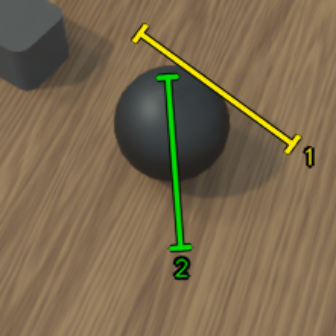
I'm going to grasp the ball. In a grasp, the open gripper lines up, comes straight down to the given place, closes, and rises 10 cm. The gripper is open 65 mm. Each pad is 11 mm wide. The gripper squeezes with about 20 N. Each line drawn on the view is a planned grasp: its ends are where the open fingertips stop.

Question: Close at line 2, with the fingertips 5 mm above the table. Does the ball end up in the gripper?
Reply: Yes.
